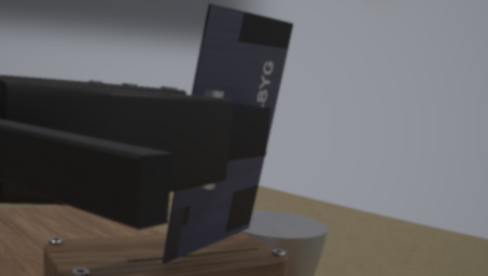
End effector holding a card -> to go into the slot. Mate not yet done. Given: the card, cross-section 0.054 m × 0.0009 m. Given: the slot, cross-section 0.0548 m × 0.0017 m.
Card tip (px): (210, 244)
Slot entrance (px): (197, 254)
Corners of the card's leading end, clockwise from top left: (164, 262), (245, 228), (247, 229), (166, 263)
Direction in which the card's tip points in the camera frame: [-0.20, 0.96, 0.20]
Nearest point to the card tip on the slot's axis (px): (198, 249)
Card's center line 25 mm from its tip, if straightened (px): (215, 179)
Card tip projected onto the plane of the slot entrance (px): (209, 249)
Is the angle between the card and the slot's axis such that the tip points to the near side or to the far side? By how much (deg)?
8° to the far side
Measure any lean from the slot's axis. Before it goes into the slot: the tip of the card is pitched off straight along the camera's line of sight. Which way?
Away from the lens
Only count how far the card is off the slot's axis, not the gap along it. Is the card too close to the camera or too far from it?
Too far
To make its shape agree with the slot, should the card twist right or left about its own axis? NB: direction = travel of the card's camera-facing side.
Left
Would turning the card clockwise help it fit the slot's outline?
Yes.
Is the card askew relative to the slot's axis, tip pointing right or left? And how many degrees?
6° left
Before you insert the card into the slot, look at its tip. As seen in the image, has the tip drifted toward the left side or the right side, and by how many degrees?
The left side, 6 degrees
